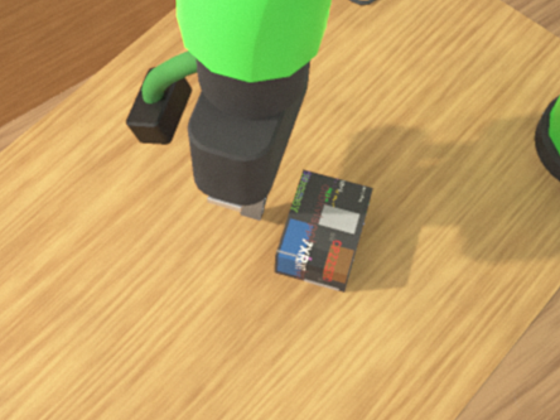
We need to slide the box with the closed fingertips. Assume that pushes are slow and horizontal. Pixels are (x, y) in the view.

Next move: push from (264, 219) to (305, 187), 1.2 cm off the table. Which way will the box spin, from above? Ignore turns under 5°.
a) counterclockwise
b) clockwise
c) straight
b
